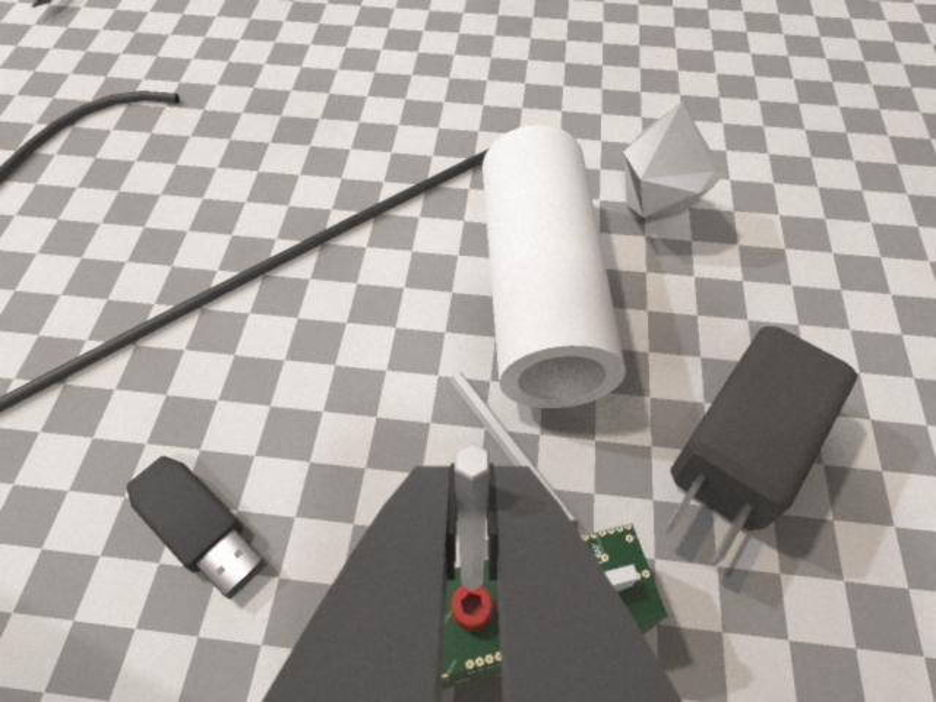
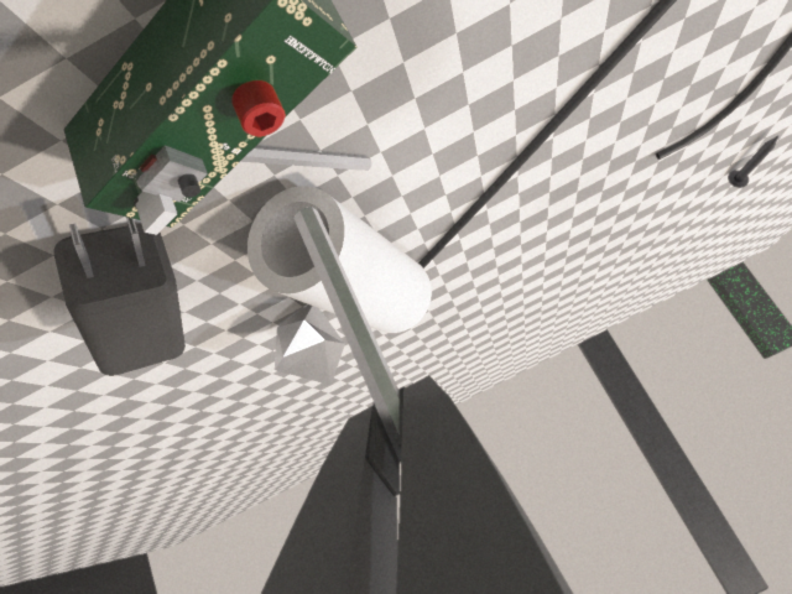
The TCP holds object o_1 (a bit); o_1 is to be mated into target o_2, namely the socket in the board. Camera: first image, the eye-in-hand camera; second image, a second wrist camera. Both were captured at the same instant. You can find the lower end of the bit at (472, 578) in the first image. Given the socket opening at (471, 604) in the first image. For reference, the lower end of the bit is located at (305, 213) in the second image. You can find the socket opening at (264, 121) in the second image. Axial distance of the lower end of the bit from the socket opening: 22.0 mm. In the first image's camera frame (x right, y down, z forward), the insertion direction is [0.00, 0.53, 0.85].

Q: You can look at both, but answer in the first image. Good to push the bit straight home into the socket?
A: Not yet. Turn the bit 14° counterclockwise, as seen from its tail end. Then slide it straight in.
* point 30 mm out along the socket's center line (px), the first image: (471, 567)
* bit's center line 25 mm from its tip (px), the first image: (472, 537)
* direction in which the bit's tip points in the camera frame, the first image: [0.00, 0.53, 0.85]
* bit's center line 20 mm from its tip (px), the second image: (348, 309)
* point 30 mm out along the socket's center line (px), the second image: (321, 250)
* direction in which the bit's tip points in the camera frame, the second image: [-0.41, -0.84, 0.35]
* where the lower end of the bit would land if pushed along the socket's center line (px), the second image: (264, 122)
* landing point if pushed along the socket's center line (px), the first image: (472, 603)
